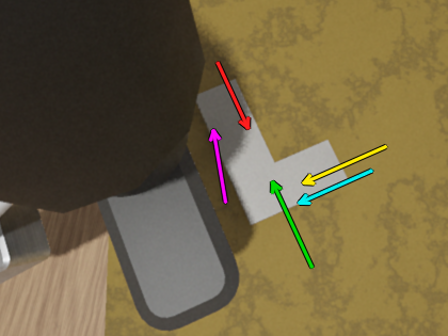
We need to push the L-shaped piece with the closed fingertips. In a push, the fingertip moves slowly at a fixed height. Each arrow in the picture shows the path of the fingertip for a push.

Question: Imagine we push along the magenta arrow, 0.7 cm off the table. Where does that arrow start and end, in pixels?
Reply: From (225, 202) to (213, 130)

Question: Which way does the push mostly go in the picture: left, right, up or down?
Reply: up

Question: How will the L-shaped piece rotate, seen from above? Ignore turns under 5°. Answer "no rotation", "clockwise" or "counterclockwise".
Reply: clockwise
